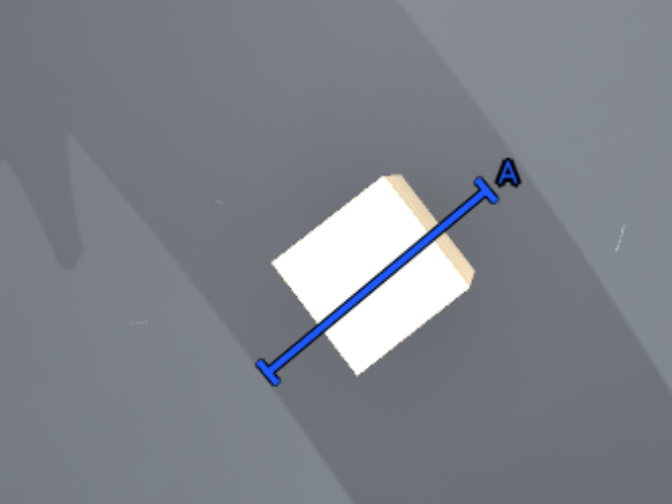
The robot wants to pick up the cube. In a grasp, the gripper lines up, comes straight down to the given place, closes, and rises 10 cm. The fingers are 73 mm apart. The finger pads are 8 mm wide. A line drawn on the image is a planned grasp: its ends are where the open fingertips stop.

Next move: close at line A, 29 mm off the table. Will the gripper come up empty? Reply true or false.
false
